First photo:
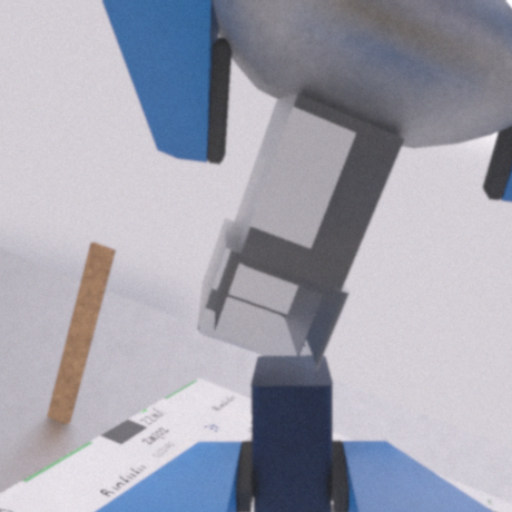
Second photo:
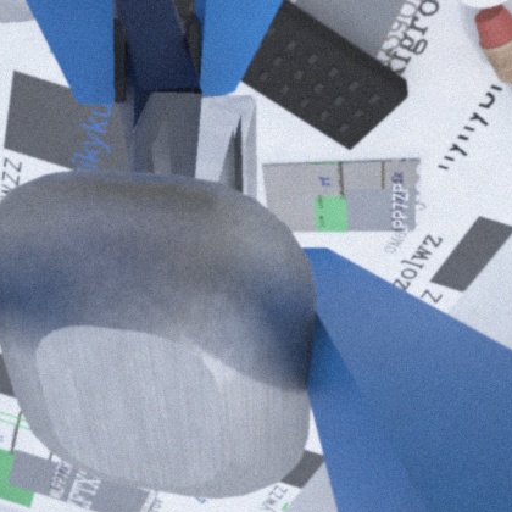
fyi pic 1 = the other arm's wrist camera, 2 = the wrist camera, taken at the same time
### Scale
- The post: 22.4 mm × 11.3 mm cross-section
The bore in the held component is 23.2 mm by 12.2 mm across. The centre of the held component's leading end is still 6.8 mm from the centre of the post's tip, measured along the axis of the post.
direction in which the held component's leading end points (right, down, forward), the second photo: [0.24, -0.59, 0.77]
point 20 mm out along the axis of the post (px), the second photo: (186, 225)
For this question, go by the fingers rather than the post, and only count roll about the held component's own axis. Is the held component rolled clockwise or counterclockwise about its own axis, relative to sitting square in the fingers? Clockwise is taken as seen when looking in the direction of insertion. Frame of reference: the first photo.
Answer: counterclockwise
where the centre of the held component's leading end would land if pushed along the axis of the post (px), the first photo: (254, 368)
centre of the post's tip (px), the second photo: (166, 141)
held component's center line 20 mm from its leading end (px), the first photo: (302, 194)
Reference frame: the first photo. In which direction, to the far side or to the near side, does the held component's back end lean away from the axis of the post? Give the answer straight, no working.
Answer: near side
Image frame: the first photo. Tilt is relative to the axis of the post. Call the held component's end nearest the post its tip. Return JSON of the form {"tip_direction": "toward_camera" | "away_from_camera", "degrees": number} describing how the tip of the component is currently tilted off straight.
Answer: {"tip_direction": "away_from_camera", "degrees": 7}
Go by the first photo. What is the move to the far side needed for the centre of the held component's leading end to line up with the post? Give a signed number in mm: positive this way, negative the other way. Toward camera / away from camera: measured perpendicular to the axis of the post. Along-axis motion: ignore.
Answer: -0.4
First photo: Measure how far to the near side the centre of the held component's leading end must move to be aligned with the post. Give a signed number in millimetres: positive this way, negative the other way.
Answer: 0.4
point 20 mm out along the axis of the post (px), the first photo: (291, 233)
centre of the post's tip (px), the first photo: (291, 369)
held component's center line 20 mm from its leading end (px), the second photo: (182, 244)
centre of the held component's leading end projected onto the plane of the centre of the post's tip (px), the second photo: (198, 140)
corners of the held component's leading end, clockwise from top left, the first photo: (201, 284), (296, 317), (317, 374), (196, 333)
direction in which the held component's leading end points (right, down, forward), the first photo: [-0.36, 0.88, 0.32]
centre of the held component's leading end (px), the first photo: (253, 324)
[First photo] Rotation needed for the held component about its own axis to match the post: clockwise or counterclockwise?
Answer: clockwise
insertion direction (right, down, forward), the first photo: [0.01, 0.97, 0.24]
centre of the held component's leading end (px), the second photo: (206, 166)
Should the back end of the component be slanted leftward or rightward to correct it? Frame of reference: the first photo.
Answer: It should be slanted leftward.
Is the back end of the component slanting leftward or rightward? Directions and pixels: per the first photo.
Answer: It slants rightward.
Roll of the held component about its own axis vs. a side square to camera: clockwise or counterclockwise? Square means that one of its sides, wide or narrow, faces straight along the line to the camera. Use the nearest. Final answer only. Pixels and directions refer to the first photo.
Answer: counterclockwise
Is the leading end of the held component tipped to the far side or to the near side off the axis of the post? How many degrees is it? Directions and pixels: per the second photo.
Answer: 11° to the far side
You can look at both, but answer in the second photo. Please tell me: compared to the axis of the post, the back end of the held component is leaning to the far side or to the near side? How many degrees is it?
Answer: 11° to the near side
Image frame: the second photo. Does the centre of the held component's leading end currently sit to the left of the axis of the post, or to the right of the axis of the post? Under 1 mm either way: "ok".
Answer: right
